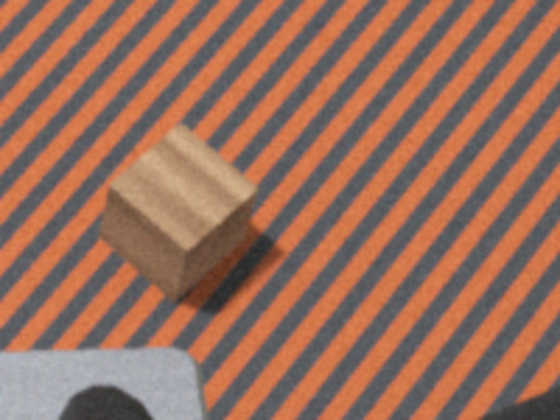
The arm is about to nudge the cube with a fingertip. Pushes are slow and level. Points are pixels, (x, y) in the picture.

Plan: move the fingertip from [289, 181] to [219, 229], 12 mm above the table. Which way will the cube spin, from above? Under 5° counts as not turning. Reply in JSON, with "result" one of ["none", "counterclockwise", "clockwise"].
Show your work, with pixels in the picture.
In the picture, it goes mostly left.
The center of mass is at [177, 213]. Projected to the push's height, it's at [176, 217].
The push's line passes below the center of mass.
Pushing left, below the center of mass, turns it clockwise.
Answer: {"result": "clockwise"}
